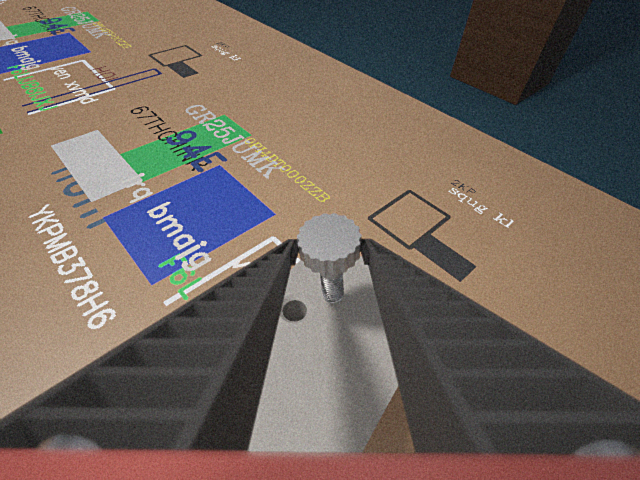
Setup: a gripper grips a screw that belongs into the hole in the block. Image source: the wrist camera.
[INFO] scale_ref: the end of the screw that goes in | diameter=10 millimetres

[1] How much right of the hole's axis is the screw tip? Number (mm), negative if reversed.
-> 17.0
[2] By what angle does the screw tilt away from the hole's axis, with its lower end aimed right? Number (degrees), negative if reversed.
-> 6
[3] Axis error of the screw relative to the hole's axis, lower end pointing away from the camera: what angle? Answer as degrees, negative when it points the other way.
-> 0
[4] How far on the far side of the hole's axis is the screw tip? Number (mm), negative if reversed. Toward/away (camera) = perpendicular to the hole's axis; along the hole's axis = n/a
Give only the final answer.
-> 5.2
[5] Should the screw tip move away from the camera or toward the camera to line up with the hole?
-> Toward
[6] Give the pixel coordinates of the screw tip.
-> (333, 294)
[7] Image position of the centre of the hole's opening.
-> (294, 308)
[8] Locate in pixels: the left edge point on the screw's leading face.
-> (322, 294)
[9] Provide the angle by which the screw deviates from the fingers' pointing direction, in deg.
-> 56°
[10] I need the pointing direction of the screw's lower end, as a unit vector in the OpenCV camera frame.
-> [0.07, 0.66, 0.75]
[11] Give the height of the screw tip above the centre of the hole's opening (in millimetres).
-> 5.2 mm
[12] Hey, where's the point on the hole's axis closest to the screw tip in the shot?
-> (294, 302)
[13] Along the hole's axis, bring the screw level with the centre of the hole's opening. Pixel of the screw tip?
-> (332, 300)
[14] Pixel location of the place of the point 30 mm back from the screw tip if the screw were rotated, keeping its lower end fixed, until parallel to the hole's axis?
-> (338, 252)
